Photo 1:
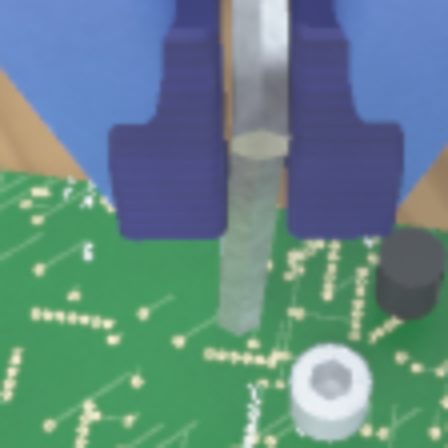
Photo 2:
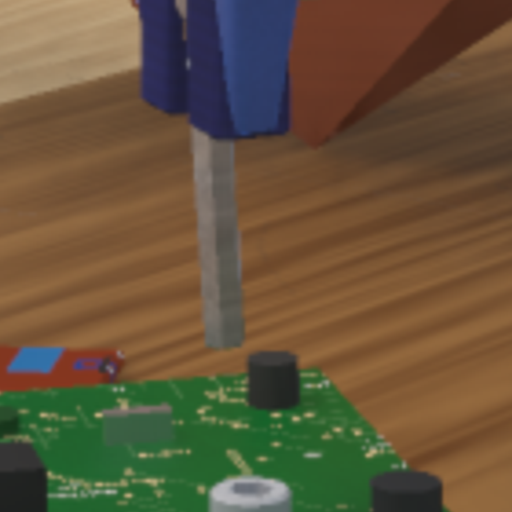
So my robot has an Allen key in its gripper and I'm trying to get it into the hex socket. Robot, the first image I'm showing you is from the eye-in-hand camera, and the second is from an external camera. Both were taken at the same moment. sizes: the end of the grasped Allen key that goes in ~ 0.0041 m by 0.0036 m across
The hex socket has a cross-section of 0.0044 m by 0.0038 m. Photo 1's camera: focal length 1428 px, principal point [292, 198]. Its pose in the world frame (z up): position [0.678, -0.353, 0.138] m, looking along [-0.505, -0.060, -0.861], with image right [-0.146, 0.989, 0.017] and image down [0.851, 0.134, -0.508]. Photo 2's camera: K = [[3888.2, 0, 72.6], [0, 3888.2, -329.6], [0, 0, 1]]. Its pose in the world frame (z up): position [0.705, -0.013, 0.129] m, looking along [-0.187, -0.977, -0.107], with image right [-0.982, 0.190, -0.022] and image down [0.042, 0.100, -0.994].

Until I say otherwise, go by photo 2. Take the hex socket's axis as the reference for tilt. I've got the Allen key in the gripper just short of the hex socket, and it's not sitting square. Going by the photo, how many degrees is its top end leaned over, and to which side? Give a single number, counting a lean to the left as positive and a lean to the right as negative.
2°

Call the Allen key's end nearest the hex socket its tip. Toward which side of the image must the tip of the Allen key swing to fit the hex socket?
Left

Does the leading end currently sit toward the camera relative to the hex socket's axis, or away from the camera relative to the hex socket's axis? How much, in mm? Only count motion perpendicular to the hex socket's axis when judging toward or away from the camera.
away, 8.2 mm

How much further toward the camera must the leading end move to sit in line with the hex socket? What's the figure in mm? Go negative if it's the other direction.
8.2

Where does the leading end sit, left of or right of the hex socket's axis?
left

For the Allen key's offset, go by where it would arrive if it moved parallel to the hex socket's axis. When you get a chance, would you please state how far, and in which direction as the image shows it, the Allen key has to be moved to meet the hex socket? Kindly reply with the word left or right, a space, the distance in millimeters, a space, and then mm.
right 2.1 mm

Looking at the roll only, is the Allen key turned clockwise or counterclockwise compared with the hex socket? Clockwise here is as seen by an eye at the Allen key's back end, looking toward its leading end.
counterclockwise

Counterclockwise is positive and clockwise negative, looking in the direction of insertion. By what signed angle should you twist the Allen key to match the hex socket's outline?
-10°

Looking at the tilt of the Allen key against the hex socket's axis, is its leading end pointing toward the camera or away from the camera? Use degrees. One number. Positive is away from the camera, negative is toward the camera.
5

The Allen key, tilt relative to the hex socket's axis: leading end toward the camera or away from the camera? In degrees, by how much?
away, 5°
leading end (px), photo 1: [238, 314]
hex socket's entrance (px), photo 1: [331, 379]
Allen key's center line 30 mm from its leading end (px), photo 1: [256, 147]
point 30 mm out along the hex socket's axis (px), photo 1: [347, 219]
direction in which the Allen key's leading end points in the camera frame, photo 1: [-0.07, 0.45, 0.89]
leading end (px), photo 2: [225, 343]
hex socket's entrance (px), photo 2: [250, 488]
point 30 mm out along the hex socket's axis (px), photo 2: [244, 171]
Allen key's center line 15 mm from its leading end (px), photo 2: [215, 191]
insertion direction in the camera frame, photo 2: [0.02, 0.99, 0.11]
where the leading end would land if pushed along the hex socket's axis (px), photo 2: [227, 461]
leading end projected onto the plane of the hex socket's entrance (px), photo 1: [240, 368]

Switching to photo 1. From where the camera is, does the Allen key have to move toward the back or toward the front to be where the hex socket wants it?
front

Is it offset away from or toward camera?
Away
